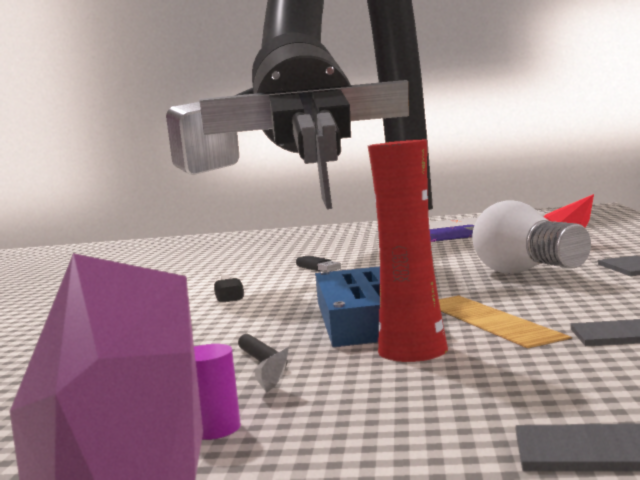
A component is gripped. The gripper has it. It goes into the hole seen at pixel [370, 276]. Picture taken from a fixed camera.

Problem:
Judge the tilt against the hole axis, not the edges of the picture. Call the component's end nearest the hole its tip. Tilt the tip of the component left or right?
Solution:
Left
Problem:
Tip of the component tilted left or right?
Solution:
Right
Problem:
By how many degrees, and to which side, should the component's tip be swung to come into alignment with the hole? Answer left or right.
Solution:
2 degrees, left
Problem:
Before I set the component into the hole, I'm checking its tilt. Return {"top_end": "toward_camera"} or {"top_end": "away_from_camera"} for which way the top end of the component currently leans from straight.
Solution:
{"top_end": "toward_camera"}
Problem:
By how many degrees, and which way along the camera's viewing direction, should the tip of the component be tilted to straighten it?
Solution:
8° toward the camera
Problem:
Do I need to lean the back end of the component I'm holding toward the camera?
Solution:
No.
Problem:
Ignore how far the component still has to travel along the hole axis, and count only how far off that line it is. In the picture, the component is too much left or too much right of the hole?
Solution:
Too much left
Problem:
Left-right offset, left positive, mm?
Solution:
20.4 mm
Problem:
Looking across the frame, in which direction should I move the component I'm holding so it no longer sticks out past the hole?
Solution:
To the right.
